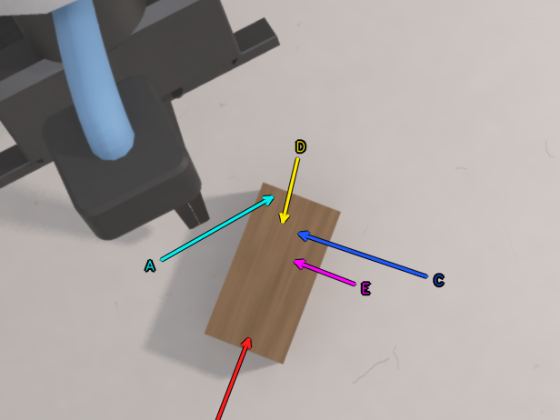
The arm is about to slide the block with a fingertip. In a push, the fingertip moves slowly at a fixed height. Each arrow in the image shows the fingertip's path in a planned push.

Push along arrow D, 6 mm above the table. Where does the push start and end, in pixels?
From (297, 158) to (282, 221)

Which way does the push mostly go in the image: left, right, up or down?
down

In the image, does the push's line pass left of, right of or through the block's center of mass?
Through it

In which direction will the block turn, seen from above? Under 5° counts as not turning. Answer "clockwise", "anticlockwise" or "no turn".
no turn
